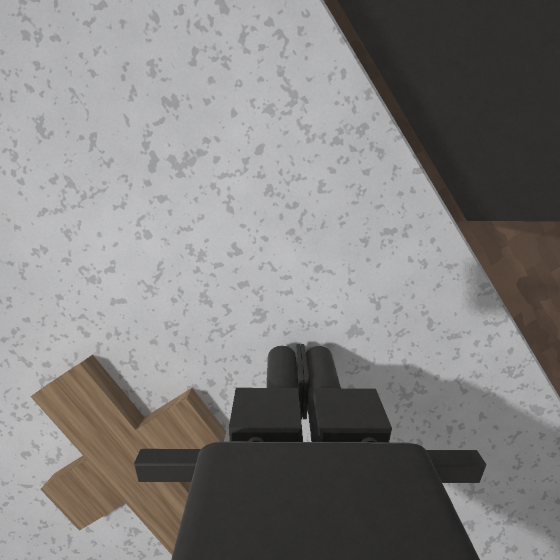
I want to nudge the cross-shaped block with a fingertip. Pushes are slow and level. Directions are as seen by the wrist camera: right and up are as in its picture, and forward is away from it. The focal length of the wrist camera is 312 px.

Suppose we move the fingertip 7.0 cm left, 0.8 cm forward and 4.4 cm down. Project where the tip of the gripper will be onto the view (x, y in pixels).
(159, 446)

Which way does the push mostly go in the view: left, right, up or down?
left

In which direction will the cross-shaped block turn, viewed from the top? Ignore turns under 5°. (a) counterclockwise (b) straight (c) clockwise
b

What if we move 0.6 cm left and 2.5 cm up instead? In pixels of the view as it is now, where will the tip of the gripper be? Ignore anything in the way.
(287, 309)

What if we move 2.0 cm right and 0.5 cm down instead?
(341, 373)
